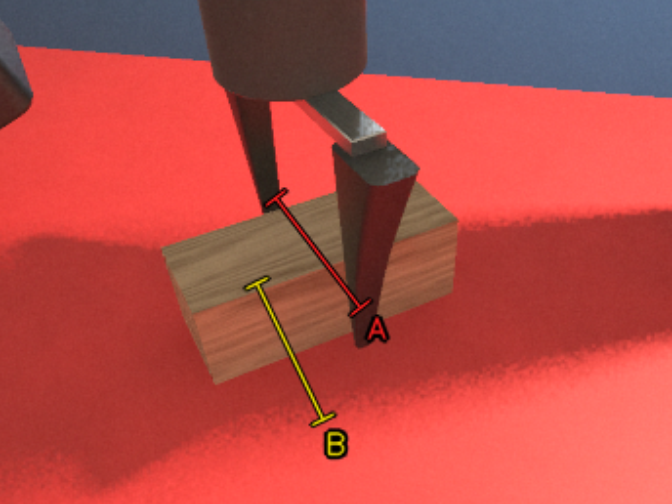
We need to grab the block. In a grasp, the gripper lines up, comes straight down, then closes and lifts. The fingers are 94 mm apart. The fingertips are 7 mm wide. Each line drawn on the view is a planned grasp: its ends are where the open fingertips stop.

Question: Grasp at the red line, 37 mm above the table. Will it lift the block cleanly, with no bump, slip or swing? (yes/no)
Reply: yes
